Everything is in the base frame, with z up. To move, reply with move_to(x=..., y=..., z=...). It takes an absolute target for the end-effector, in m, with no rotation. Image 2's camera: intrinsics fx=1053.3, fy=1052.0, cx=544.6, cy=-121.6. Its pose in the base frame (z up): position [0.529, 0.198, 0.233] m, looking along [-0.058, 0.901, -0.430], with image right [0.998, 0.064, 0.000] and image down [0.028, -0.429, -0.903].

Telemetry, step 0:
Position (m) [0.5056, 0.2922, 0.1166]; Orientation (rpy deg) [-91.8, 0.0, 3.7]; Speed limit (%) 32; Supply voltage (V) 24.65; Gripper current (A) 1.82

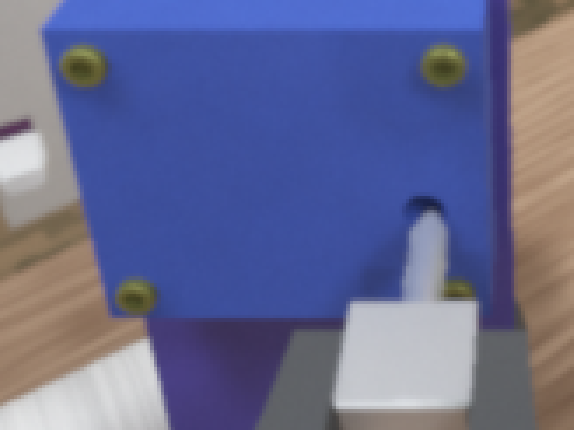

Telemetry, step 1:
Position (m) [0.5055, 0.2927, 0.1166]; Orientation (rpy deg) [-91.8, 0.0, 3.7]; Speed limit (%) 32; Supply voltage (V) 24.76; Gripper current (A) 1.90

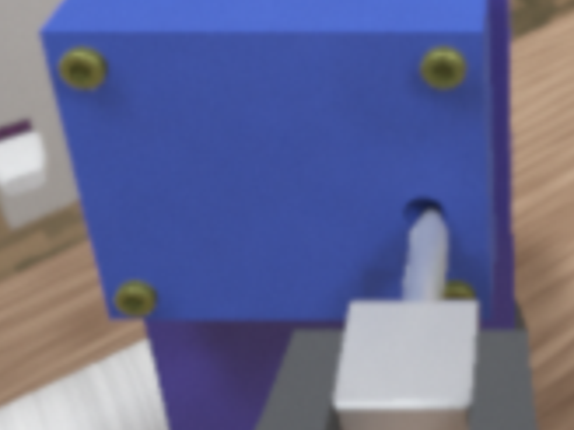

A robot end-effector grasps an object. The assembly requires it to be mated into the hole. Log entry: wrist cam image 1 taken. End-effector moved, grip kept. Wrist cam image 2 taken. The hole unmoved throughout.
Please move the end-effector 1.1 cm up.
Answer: move_to(x=0.5055, y=0.2927, z=0.1276)
